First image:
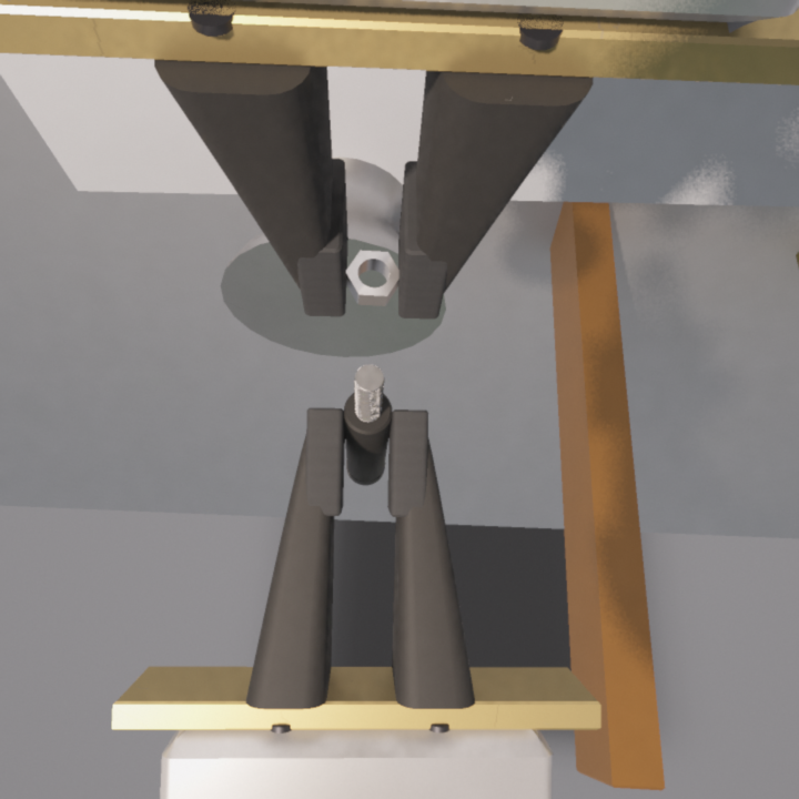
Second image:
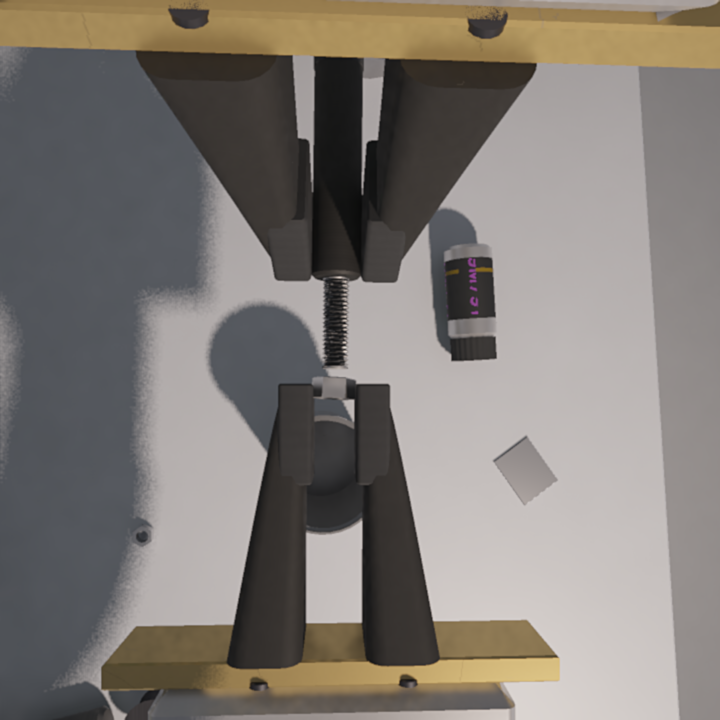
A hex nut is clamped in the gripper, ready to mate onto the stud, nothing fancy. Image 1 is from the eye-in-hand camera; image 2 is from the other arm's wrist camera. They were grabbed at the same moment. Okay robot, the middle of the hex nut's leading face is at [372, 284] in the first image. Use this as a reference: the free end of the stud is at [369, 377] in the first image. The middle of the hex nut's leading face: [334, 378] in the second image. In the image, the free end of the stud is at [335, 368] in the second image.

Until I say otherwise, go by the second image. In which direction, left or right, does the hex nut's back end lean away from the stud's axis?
Left
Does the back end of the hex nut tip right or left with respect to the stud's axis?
Left
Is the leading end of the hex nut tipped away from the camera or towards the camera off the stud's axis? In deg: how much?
3.5 deg away
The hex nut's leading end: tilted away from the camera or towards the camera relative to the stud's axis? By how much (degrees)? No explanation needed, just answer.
3.5 deg away
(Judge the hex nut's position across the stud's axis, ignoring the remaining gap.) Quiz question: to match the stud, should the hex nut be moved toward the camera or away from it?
Toward it
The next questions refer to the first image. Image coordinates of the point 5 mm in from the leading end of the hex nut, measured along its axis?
[373, 273]
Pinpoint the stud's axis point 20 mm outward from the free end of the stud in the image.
[371, 334]
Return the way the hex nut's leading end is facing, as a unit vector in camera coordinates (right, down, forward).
[-0.10, 0.28, 0.96]
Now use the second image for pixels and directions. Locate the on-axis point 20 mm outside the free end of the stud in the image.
[334, 461]
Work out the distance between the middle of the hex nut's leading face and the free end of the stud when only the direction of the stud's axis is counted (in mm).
1
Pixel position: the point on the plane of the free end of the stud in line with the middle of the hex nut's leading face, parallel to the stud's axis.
[334, 372]
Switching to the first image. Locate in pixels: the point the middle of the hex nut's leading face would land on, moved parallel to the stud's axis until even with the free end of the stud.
[371, 287]
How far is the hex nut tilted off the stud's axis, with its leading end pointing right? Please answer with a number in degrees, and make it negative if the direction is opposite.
-2.7
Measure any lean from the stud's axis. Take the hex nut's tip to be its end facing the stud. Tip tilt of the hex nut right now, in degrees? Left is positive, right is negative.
+2.7°
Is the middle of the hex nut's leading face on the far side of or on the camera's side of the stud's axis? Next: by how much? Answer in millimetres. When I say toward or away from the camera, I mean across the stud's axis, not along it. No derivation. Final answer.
20 mm to the far side
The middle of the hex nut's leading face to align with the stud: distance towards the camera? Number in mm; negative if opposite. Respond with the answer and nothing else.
+20
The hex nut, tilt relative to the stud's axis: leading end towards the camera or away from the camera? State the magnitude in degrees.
3.5 deg away
